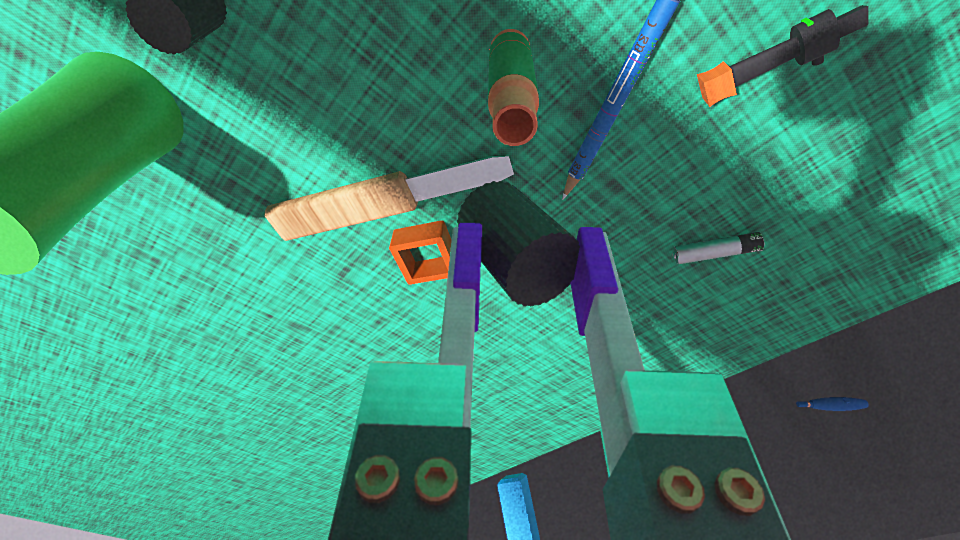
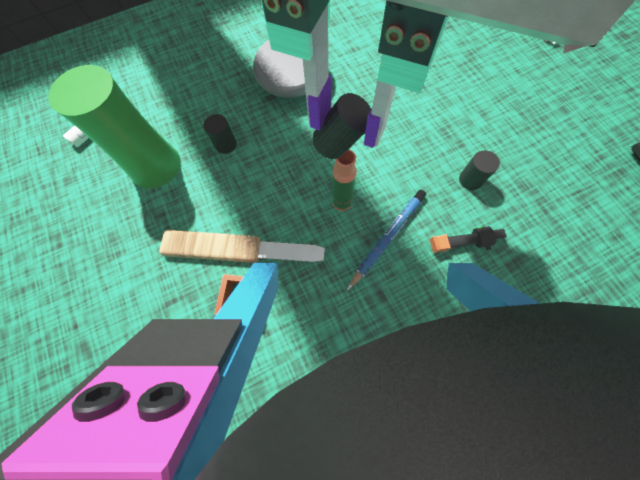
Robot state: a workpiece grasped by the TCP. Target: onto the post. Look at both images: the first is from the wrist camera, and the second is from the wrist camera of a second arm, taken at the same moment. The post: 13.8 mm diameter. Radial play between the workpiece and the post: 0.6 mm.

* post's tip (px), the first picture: (514, 126)
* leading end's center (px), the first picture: (490, 215)
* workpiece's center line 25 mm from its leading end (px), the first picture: (536, 262)
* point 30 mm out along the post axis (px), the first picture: (518, 179)
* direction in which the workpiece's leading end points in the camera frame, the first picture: [-0.42, -0.54, 0.73]
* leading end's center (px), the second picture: (329, 142)
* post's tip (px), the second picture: (345, 157)
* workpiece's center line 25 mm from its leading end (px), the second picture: (352, 116)
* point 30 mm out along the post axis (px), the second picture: (348, 126)
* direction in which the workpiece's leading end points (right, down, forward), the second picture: [-0.43, 0.24, 0.87]
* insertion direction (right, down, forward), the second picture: [0.03, 0.32, 0.95]
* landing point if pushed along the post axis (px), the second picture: (329, 169)
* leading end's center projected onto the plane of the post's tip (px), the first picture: (491, 162)
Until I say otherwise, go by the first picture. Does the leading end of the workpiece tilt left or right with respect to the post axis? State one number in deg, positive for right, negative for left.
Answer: -26.8
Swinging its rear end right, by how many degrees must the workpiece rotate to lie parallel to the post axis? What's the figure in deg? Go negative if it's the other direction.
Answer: -26.8
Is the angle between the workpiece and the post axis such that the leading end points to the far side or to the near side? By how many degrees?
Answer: far side, 5.6°
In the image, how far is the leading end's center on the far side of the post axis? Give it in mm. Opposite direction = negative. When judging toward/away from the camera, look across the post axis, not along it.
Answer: 12.2
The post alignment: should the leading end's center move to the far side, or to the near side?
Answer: near side
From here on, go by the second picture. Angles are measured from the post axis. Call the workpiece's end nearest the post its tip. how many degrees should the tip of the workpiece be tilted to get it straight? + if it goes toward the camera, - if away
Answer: +2.2°
